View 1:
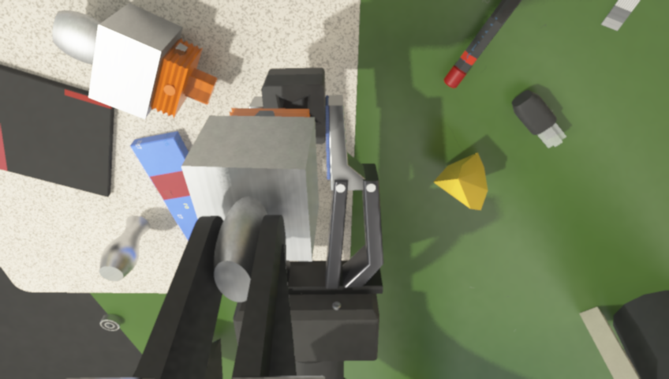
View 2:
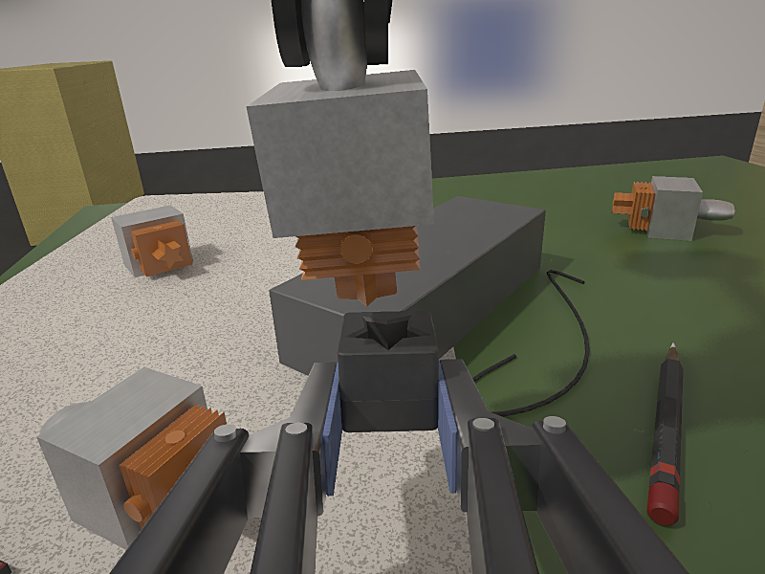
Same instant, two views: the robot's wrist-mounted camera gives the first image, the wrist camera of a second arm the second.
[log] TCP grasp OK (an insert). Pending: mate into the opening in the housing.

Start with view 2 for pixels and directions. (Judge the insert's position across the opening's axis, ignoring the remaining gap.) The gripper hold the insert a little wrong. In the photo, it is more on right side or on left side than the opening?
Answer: Left side
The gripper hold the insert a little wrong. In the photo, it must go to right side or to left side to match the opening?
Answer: Right side
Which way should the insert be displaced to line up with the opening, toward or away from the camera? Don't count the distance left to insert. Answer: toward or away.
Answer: toward
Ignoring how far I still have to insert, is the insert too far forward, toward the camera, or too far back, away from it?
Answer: It's too far back.
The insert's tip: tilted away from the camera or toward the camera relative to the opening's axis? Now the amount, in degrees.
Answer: 7° away
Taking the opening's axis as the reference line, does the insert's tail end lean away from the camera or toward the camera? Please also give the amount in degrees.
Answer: 7° toward
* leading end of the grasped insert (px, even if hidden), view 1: [279, 125]
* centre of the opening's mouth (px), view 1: [294, 116]
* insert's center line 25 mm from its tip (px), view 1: [268, 162]
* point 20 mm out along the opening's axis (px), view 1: [290, 136]
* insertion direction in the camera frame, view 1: [0.00, -0.54, 0.84]
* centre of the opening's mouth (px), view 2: [387, 330]
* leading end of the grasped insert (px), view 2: [367, 292]
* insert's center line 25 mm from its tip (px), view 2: [357, 205]
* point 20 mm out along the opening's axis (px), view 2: [385, 261]
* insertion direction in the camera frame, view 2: [0.02, 0.94, 0.34]
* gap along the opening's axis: 11 mm
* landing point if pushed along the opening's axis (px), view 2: [369, 329]
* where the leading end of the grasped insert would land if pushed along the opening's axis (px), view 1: [282, 114]
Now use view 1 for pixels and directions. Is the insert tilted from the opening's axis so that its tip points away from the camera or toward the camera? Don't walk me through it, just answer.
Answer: toward
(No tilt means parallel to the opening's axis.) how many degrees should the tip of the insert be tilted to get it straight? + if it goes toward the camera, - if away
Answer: -8°
